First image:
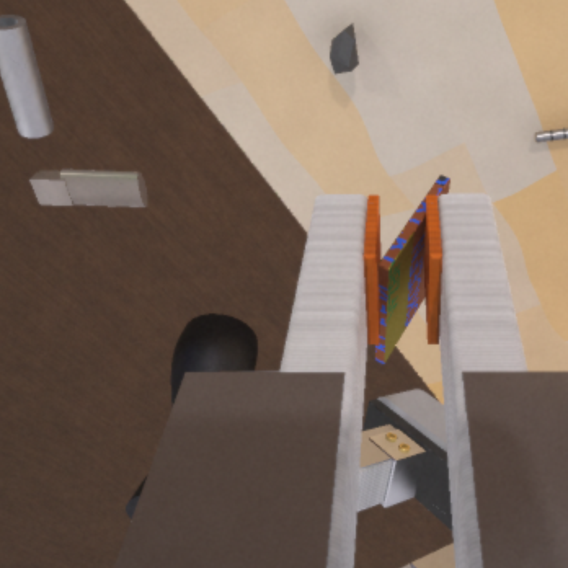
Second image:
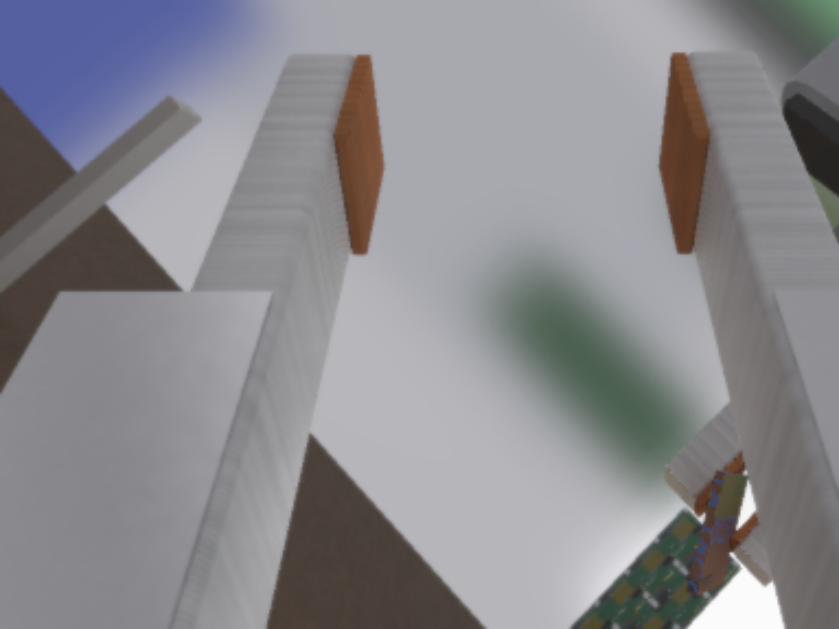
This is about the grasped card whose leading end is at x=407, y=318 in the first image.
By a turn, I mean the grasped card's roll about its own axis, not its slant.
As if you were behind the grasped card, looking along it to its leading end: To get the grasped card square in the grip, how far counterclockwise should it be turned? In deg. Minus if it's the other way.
28
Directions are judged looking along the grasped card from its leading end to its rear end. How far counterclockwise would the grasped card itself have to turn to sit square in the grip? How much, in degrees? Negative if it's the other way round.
-28
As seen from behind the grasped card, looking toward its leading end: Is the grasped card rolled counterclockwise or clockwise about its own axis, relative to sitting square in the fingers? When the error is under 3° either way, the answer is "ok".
clockwise
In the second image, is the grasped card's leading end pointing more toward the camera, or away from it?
toward
